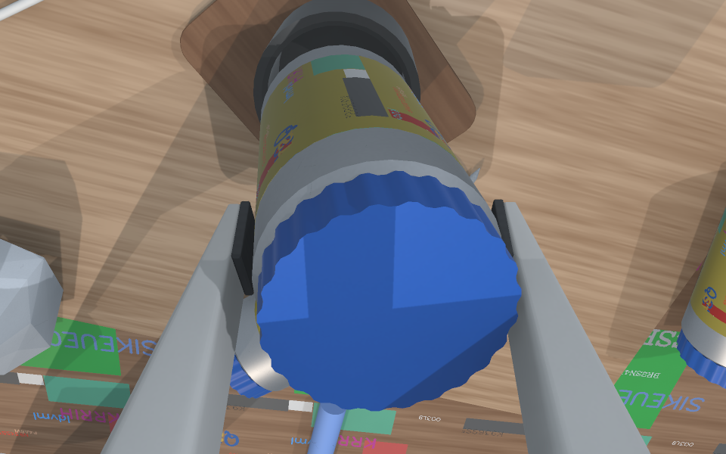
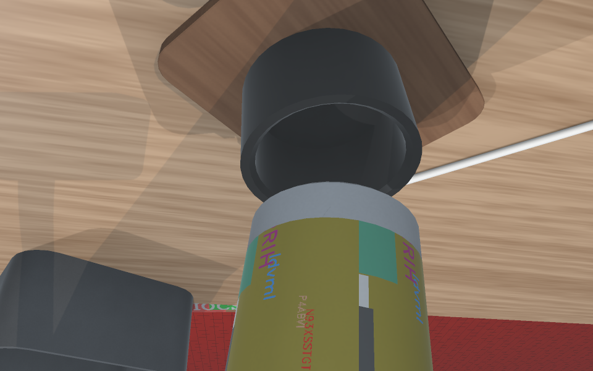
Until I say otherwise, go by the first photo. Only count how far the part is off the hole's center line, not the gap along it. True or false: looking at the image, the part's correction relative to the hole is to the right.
False
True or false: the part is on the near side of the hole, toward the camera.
True
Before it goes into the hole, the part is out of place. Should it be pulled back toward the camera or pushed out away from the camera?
Pushed out
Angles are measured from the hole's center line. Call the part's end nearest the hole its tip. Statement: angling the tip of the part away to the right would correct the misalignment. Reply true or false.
true
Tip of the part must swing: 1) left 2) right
2
